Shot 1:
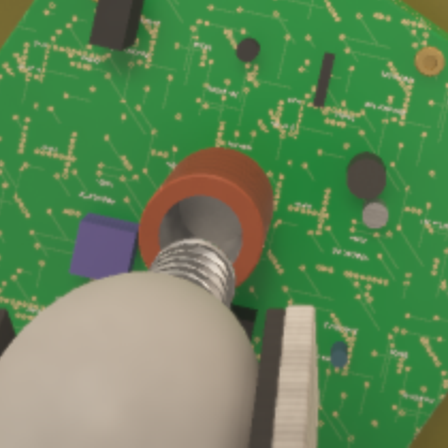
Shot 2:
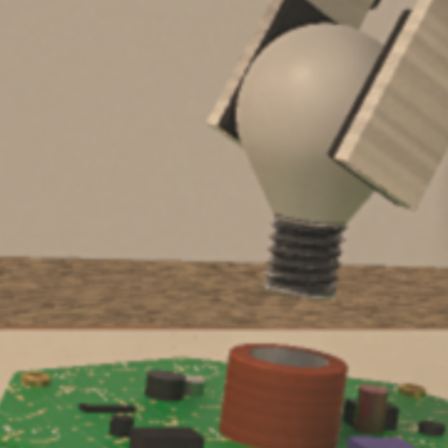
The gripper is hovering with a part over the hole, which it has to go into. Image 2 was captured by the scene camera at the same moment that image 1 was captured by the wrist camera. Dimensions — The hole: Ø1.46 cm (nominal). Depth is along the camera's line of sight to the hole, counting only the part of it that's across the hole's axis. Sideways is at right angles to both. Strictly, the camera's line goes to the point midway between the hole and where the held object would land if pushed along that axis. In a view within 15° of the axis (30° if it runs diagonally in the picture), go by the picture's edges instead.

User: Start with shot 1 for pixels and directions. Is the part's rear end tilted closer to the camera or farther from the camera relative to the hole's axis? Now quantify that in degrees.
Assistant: 1° farther
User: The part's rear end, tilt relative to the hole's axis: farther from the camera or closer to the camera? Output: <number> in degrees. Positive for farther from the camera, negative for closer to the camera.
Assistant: 1
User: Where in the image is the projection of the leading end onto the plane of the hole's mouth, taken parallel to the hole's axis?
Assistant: [209, 245]
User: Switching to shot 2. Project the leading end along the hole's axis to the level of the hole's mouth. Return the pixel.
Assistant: [290, 354]
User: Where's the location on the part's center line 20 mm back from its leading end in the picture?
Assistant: [315, 182]
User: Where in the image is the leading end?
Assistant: [299, 292]
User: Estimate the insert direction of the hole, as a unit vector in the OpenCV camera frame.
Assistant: [-0.12, 0.96, 0.24]
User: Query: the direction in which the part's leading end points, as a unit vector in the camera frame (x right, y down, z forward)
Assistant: [-0.13, 0.96, 0.23]
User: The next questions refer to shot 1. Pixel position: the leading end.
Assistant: [193, 279]
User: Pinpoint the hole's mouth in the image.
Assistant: [200, 237]
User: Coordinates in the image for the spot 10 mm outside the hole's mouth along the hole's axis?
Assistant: [186, 264]
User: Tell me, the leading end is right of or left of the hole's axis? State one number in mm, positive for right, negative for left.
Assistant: 2.0
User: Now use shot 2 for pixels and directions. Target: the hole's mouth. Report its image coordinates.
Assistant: [288, 357]
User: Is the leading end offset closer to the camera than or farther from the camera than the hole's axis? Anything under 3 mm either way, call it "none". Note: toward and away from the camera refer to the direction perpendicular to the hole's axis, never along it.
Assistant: none
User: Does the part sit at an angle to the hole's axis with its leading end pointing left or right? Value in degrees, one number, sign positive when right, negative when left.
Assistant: 0
